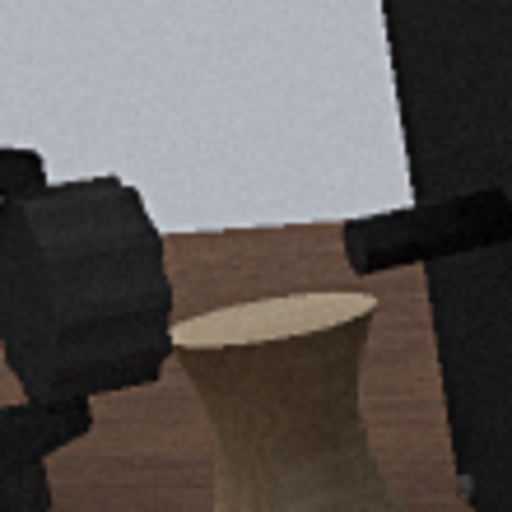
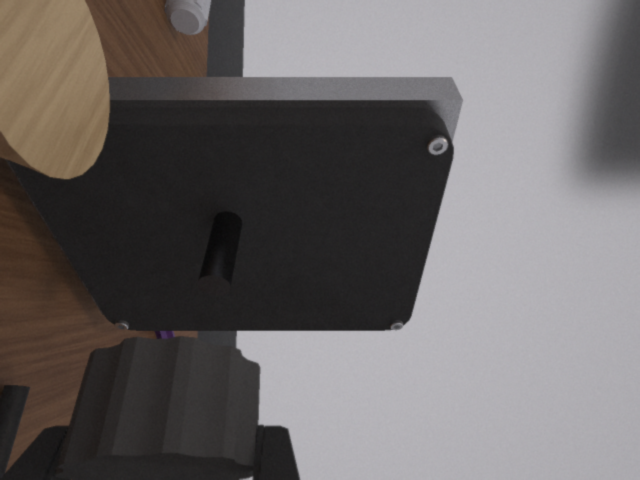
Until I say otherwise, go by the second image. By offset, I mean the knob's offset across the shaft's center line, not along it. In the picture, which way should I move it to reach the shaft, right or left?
right
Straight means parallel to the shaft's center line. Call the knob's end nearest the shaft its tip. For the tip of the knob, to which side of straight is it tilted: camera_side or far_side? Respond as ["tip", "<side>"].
["tip", "camera_side"]
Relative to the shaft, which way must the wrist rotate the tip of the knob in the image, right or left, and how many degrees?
Right, 5 degrees
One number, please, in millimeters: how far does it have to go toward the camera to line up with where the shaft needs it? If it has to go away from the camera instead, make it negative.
-12.8 mm
